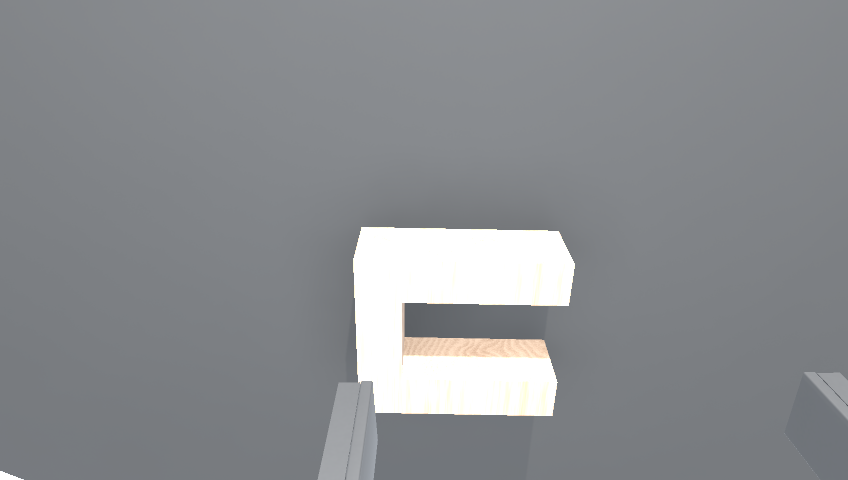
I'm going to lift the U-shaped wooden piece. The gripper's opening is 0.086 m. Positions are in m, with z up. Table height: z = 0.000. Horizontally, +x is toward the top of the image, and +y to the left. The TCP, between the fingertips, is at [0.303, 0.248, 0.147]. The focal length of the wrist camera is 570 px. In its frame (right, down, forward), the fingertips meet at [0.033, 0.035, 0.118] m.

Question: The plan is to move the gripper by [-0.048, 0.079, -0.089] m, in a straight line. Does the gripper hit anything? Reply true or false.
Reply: false

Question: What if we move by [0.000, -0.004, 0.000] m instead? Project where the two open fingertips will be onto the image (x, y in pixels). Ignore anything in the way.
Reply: [393, 410] and [810, 402]

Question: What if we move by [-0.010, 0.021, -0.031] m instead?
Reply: [306, 355] and [632, 348]
